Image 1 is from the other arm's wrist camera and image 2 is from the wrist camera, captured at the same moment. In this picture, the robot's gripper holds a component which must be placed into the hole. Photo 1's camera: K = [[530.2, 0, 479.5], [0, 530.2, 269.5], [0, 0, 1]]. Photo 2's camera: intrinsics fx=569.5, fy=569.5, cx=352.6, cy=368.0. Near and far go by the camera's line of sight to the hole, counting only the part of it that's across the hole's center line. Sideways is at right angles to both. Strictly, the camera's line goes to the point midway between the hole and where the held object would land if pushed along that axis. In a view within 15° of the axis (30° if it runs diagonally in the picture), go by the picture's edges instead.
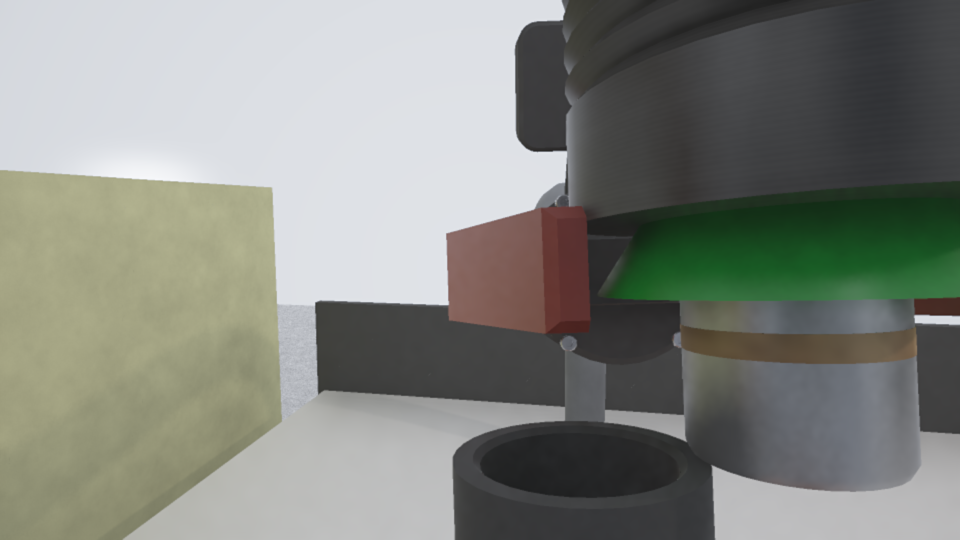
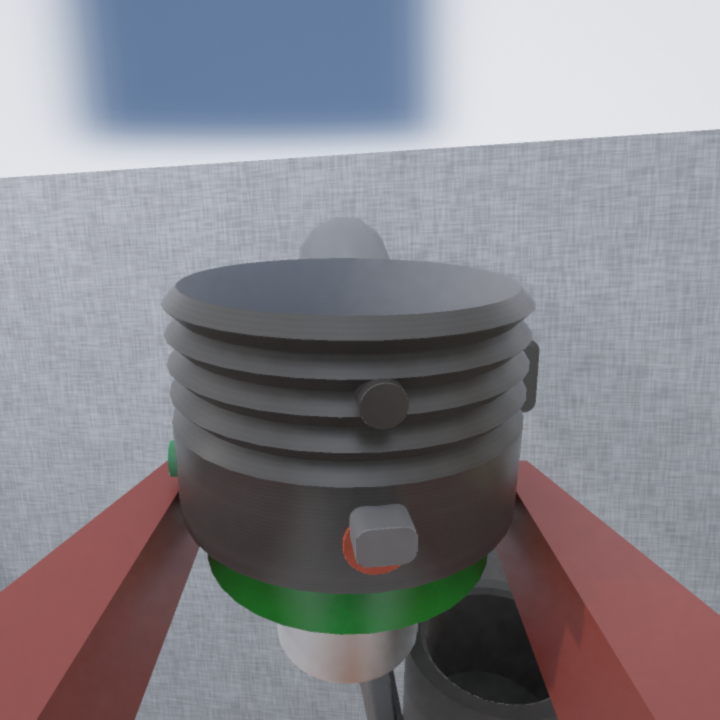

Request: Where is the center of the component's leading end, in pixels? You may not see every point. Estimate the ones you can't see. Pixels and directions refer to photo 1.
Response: x=792, y=453

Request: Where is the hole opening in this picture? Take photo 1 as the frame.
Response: x=576, y=454

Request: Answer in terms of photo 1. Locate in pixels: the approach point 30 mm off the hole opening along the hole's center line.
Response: x=568, y=244

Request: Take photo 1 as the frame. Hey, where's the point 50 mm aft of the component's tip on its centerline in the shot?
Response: x=776, y=91

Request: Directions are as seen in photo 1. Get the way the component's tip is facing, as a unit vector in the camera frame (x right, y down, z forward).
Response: [0.03, 1.00, -0.01]

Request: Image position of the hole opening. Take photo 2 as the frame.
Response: x=497, y=638

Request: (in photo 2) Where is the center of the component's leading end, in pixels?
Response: x=347, y=628

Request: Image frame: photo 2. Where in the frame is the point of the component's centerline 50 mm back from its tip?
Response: x=348, y=391

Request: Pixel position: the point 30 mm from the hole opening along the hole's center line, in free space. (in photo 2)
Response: x=511, y=503

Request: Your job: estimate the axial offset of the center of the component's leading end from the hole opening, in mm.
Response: 0 mm

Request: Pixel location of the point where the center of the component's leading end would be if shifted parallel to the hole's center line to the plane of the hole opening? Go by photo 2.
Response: x=347, y=629

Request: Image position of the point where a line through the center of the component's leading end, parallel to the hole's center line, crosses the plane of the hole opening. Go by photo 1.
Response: x=792, y=454
